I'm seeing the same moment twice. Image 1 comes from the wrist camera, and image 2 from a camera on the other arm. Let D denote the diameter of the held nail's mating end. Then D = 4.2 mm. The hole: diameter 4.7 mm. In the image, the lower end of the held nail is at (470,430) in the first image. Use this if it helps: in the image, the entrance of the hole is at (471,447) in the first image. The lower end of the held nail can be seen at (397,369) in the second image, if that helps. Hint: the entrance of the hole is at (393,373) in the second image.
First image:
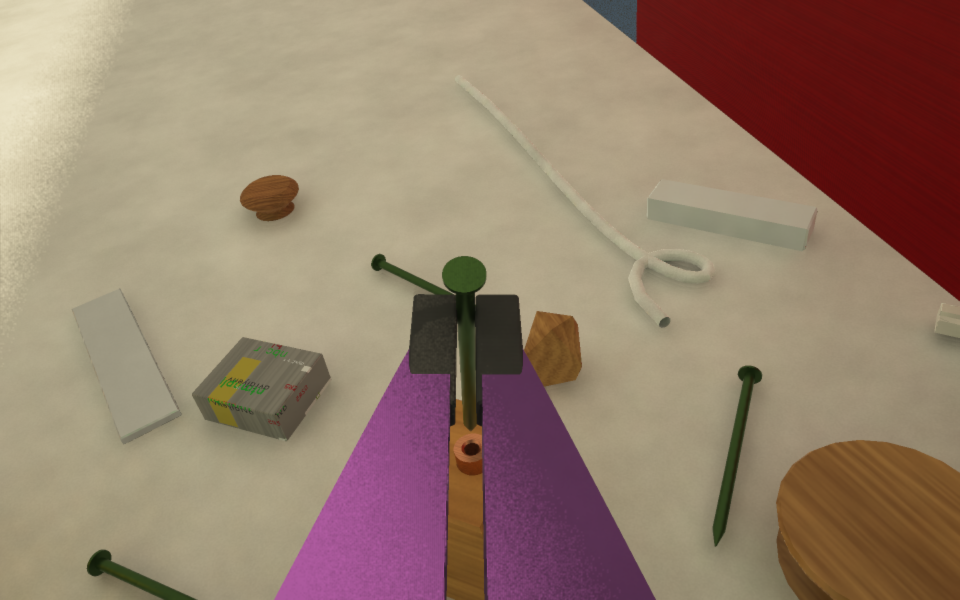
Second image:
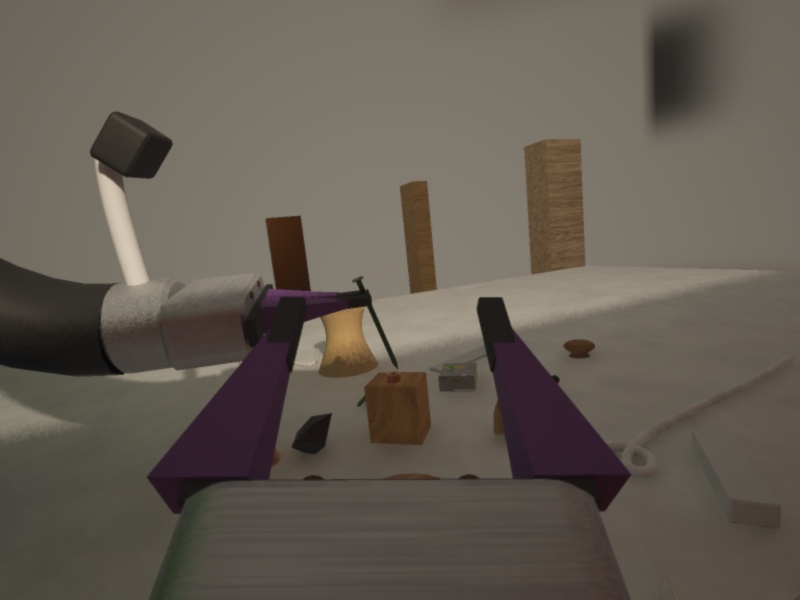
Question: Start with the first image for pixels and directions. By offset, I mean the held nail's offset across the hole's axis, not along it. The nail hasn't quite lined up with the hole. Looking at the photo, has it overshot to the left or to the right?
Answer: It has overshot to the right.
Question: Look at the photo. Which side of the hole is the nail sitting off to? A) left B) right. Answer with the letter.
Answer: B
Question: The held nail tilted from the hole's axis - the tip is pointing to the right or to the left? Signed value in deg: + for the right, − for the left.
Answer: -3
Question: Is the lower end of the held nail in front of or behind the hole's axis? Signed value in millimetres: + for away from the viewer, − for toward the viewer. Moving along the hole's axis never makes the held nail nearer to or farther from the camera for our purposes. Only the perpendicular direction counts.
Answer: 4
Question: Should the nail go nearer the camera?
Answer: Yes
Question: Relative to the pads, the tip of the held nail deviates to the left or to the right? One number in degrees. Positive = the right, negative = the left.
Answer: 1
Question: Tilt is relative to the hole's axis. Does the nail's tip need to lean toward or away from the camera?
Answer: It needs to lean toward the camera.
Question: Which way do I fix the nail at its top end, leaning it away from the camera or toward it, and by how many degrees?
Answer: Away from the camera, 18°
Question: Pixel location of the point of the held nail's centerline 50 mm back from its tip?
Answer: (467,346)
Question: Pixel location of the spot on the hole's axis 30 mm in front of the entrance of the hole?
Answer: (457,376)
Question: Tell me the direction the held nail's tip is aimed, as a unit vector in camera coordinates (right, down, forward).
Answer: [0.01, 0.55, 0.84]
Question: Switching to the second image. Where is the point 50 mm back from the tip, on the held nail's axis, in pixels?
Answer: (373,314)
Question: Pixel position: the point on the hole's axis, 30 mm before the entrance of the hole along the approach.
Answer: (389,336)
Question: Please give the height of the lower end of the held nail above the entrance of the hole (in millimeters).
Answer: 3 mm
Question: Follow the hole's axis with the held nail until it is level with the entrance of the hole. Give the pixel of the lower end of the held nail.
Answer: (398,372)
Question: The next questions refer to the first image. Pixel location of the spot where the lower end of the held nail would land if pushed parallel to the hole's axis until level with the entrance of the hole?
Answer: (472,437)
